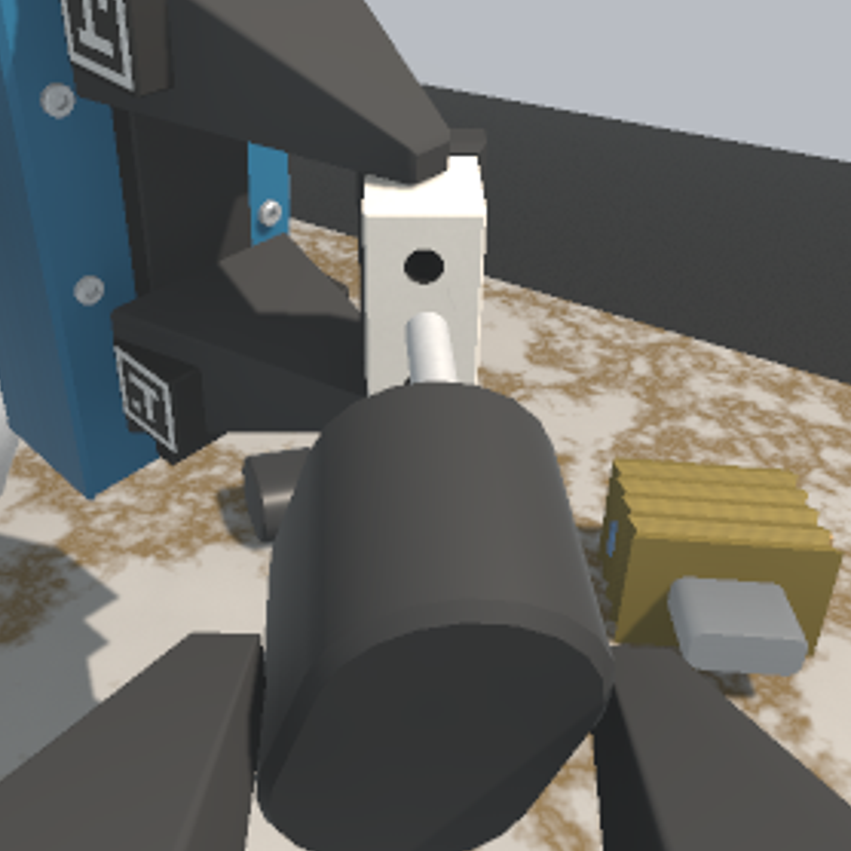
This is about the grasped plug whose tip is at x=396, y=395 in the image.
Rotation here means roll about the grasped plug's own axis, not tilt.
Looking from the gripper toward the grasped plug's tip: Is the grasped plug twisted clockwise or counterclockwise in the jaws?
clockwise

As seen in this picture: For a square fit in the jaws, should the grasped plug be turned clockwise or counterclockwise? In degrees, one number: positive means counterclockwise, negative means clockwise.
+19
